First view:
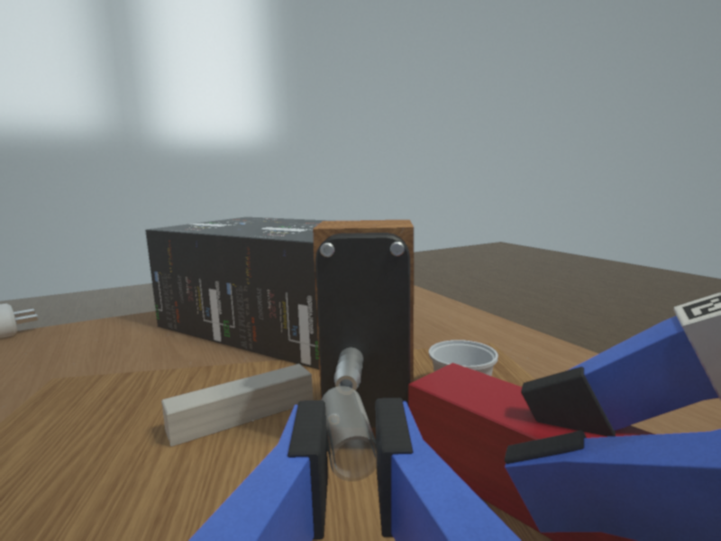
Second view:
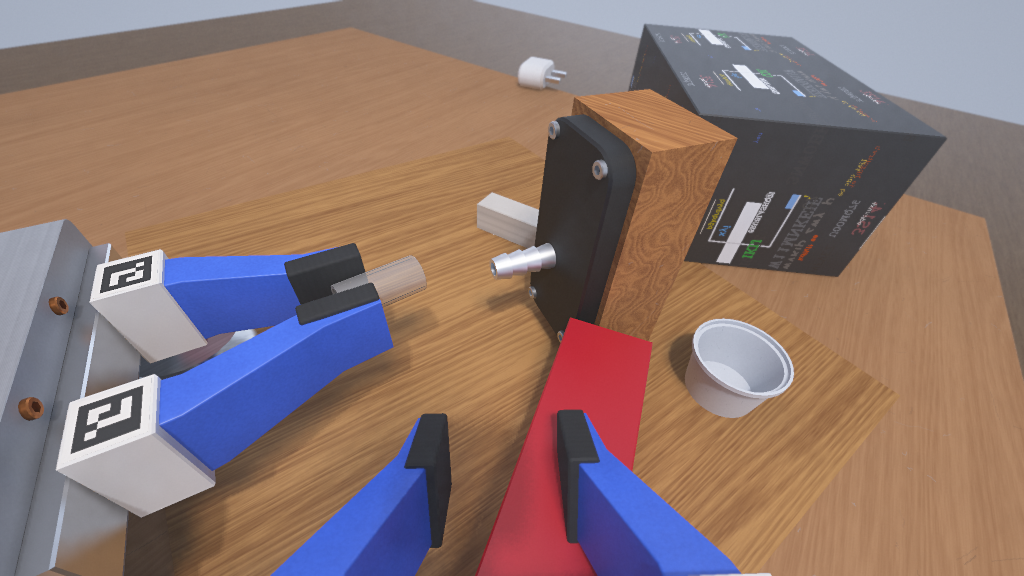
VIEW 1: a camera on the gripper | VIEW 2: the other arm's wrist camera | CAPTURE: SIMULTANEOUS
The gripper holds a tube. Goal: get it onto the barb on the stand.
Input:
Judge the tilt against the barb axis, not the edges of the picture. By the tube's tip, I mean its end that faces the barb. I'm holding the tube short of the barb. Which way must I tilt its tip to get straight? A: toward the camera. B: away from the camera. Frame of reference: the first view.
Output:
A

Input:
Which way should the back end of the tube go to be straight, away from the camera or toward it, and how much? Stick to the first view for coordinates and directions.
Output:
Away from the camera, 3 degrees.

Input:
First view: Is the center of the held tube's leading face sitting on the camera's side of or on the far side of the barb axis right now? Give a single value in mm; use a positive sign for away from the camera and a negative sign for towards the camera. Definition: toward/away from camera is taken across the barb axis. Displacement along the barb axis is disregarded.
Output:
-8.1

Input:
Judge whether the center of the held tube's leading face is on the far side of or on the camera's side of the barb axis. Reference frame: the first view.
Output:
camera's side

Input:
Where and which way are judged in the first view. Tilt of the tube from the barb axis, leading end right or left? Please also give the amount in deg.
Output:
left, 13°

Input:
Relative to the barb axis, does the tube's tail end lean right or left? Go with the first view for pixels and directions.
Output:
right

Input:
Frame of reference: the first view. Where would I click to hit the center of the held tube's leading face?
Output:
x=340, y=404

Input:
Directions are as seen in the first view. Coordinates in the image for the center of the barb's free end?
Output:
x=346, y=385

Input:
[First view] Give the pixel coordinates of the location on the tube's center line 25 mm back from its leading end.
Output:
x=353, y=452

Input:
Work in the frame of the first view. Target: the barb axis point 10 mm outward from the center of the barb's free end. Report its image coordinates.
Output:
x=343, y=398

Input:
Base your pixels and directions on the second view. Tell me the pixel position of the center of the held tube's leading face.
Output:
x=418, y=272

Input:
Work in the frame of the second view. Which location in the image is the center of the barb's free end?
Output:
x=493, y=269

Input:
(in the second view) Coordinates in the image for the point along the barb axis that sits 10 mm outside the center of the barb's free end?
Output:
x=468, y=275

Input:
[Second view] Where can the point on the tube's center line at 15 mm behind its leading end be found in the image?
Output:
x=377, y=288

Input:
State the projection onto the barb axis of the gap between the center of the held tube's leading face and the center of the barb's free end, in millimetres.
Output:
29.1 mm

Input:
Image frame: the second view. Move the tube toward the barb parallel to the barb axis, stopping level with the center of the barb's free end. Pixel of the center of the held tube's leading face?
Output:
x=495, y=254

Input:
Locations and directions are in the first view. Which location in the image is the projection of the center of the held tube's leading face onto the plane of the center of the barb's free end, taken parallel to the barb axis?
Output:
x=348, y=365
